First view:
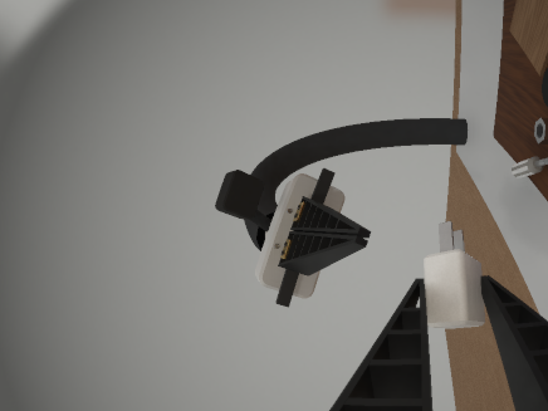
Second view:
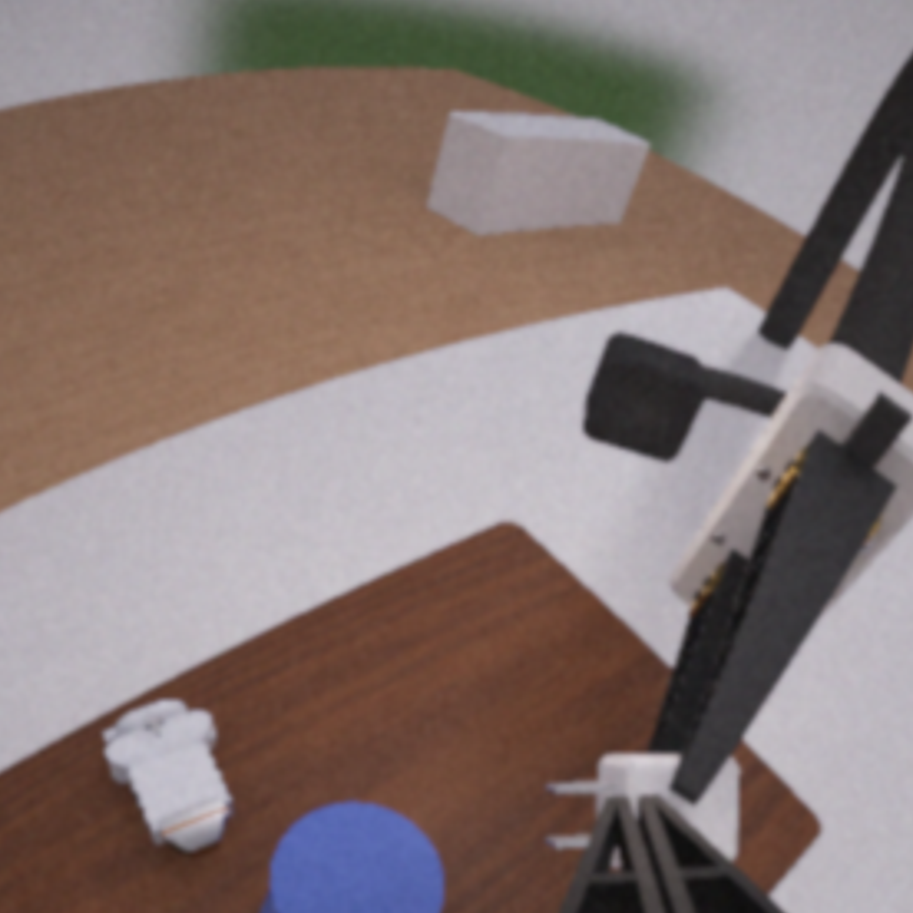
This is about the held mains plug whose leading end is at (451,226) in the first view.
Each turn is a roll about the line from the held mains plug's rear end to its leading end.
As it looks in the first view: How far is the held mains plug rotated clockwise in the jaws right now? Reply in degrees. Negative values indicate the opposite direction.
-30
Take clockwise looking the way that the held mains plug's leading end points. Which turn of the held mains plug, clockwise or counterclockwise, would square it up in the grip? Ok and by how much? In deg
30° clockwise
